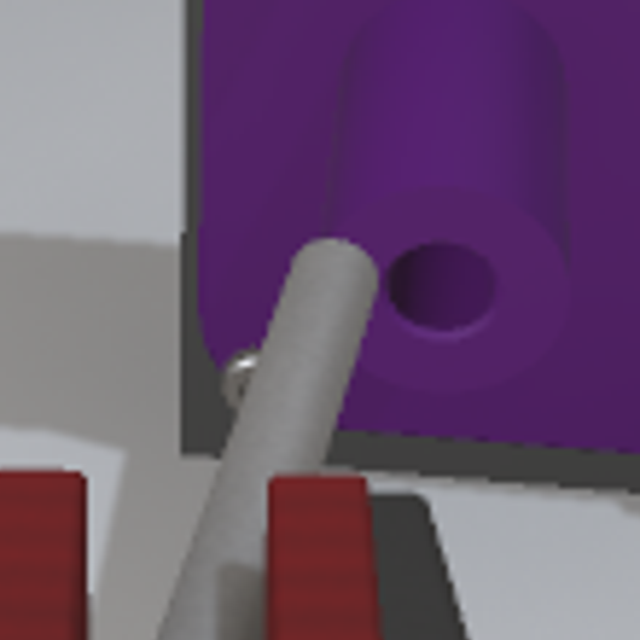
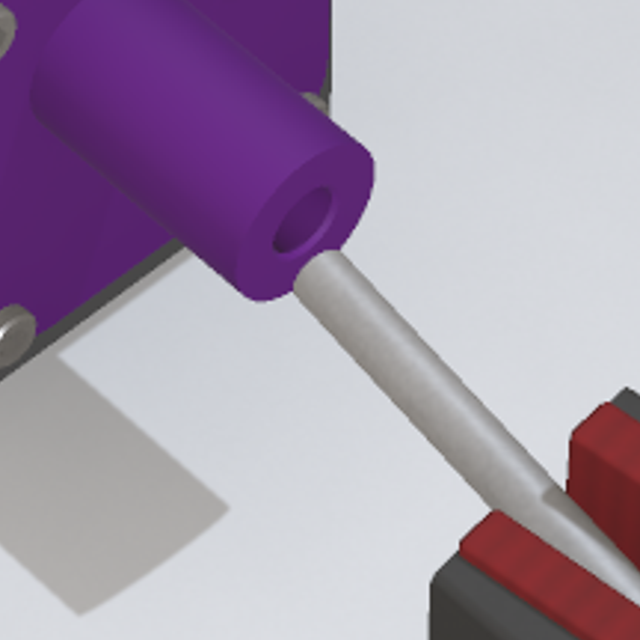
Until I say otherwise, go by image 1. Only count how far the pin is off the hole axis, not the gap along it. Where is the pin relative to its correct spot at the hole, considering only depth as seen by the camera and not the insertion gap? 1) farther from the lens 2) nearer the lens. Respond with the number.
2

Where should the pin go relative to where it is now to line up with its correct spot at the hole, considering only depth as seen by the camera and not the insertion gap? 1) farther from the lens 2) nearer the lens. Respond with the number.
1

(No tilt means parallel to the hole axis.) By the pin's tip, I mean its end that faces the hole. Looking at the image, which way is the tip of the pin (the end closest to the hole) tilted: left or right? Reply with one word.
right

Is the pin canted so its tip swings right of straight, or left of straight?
Right

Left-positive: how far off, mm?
7.1 mm

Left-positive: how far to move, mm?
-7.1 mm

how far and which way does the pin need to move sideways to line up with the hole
7.1 mm right
